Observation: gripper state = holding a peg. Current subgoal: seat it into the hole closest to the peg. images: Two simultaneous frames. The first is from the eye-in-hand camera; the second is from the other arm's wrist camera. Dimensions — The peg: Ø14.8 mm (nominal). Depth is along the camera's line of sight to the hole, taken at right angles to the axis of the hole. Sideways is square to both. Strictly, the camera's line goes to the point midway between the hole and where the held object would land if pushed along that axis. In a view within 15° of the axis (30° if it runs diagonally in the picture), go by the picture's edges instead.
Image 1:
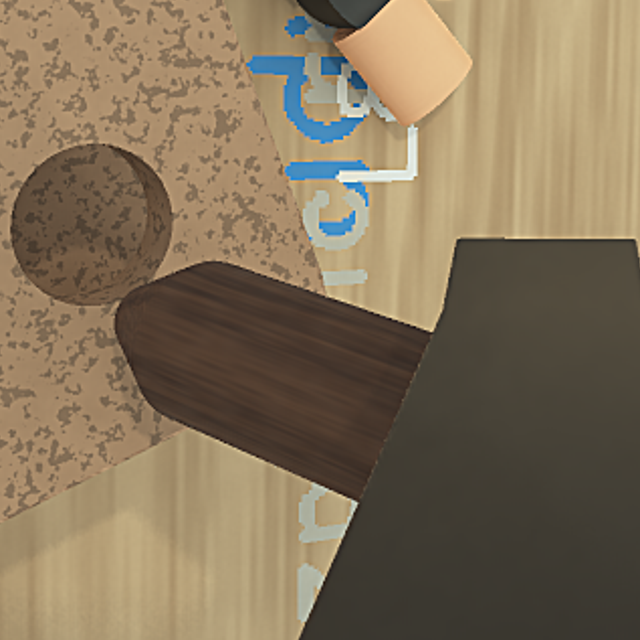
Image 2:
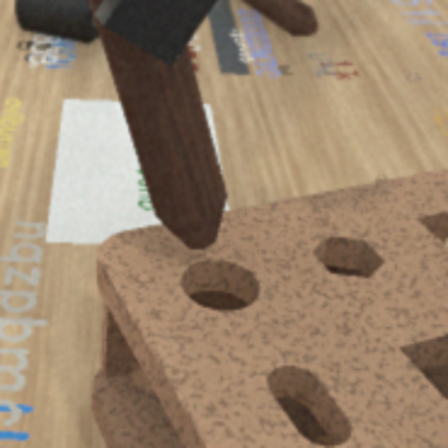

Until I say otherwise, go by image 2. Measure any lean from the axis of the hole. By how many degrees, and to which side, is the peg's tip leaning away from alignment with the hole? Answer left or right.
19 degrees, right

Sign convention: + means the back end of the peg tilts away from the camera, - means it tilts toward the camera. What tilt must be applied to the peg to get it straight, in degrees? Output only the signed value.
-3

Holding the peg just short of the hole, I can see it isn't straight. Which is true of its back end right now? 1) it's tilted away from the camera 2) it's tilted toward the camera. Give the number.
1

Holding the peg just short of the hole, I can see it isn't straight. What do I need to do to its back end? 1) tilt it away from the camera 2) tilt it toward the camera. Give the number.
2

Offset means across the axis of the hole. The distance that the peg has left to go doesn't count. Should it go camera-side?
Yes.

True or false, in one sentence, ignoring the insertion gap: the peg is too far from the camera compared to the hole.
True, it is too far from the camera.

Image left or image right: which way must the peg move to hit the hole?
Image right
